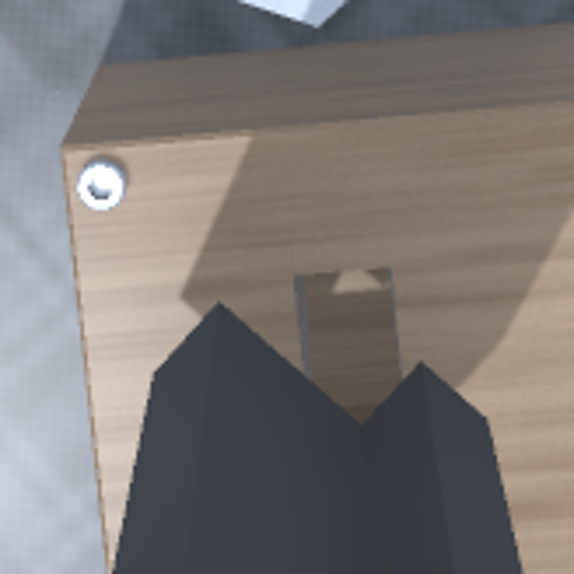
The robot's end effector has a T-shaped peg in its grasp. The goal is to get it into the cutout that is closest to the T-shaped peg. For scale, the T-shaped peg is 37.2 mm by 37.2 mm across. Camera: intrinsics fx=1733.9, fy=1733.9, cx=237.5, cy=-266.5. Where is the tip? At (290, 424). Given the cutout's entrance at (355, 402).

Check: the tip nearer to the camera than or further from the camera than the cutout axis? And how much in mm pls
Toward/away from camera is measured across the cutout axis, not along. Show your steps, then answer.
Tip at (290, 424), cutout at (355, 402)
Gap along the axis ≈ 10.1 mm
Pushed straight in, it lands at (291, 391)
Its miss has a component of 11.1 px nearer to the camera
Scale that way ≈ 6.95 px/mm
Offset = 11.1 / 6.95 = 1.6 mm
Final answer: Nearer, 1.6 mm
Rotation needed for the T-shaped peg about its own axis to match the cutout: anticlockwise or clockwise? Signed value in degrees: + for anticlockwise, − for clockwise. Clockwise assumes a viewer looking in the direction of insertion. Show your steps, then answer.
Across its tip, its midline runs from (193, 339) to (387, 509)
Matched to the cutout, that would run from (277, 298) to (303, 549)
So it's rolled about 43° anticlockwise
Final answer: -43
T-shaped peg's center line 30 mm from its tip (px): (288, 541)
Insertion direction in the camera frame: [0.04, -0.06, 1.00]
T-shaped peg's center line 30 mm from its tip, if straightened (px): (288, 541)
